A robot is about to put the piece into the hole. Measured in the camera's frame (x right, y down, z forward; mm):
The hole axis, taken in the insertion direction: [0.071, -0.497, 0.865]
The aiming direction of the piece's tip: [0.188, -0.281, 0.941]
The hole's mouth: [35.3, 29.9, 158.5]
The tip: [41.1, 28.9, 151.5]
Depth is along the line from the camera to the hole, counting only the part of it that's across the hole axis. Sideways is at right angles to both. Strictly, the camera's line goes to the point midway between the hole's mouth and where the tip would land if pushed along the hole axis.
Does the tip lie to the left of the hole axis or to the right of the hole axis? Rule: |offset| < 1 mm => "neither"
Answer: right
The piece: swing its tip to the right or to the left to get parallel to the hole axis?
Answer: left
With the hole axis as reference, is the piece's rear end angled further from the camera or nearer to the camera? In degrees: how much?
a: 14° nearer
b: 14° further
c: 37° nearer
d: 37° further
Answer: a
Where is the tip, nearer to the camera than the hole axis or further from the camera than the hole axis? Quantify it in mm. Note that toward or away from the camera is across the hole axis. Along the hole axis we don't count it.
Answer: 2 mm nearer
